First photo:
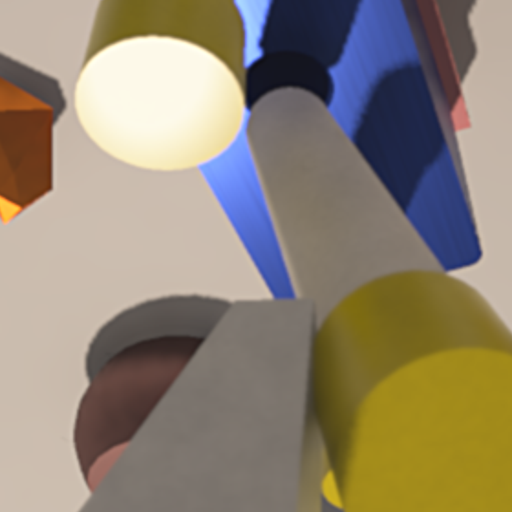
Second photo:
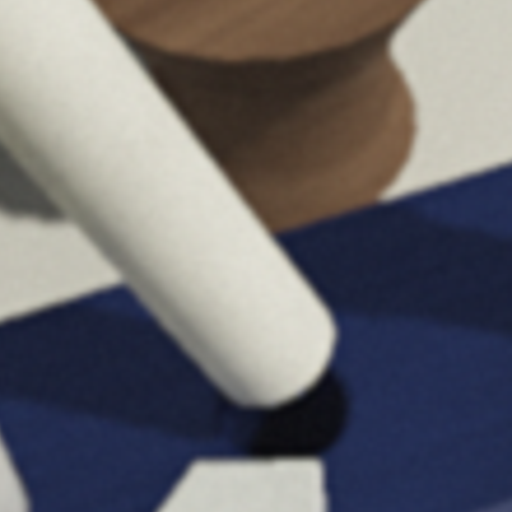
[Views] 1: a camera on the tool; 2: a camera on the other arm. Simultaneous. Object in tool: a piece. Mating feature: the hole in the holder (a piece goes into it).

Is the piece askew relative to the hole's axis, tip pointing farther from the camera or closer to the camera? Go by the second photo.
closer
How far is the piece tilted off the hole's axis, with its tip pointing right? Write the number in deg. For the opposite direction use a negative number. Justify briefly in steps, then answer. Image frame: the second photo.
Tip at (278, 355)
50 mm back along its center line: (14, 34)
If it were straight, that would be at (249, 40)
The difference has a component of 241.4 px left
At about 12.11 px/mm, that's 241.4 / 12.11 = 19.9 mm
Its back end leans asin(19.9 / 50) = 23° that way, so its tip points right
Answer: 23
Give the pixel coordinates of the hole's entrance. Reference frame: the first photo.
(286, 89)
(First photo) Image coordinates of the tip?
(288, 129)
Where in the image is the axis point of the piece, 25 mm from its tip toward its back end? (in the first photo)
(311, 174)
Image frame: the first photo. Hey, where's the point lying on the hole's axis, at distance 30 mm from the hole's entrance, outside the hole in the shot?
(288, 215)
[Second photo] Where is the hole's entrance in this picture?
(283, 404)
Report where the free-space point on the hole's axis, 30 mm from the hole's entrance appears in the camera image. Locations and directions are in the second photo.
(268, 255)
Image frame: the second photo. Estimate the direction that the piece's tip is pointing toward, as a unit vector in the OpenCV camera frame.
[0.39, 0.58, 0.72]
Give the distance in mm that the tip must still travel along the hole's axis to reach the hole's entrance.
10.6 mm
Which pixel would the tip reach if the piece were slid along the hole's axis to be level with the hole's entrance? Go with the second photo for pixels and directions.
(283, 402)
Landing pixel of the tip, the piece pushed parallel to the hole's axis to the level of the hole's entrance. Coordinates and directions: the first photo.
(287, 89)
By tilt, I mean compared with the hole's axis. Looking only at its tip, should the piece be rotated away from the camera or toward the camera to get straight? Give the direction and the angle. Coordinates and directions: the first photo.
Toward the camera, 24°
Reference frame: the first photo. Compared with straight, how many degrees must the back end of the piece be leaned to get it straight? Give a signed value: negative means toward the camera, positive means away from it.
+24°
